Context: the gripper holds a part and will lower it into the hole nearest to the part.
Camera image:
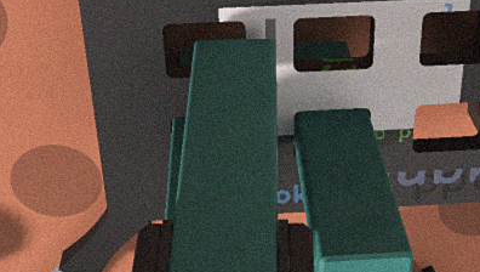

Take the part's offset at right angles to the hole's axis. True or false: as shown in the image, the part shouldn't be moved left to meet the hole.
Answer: False
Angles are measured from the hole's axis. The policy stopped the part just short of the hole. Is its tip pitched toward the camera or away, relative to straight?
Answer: Its tip is pitched toward the camera.
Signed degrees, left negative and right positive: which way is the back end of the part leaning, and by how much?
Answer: -3°
